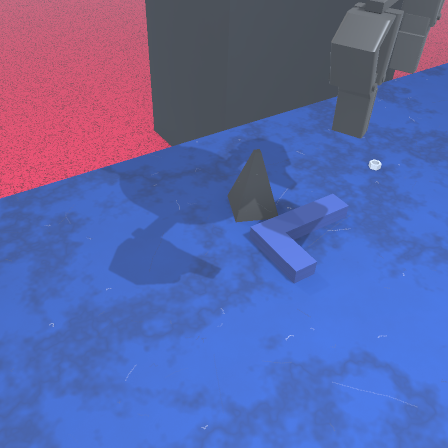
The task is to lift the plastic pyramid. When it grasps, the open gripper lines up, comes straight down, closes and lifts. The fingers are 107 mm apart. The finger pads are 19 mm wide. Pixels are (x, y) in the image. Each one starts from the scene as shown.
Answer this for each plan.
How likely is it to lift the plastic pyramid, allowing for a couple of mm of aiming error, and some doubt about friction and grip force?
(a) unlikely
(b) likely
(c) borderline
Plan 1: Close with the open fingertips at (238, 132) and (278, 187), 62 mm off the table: b
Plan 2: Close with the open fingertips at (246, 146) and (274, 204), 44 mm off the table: b
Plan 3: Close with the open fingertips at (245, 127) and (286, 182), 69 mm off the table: c
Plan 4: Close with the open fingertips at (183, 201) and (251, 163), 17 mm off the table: a
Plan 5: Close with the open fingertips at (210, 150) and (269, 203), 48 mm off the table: a
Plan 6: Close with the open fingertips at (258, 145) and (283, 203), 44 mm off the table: b
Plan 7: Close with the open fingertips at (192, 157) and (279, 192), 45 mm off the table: a
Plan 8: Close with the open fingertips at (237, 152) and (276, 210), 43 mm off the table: b
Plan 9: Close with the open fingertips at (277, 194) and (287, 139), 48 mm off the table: a
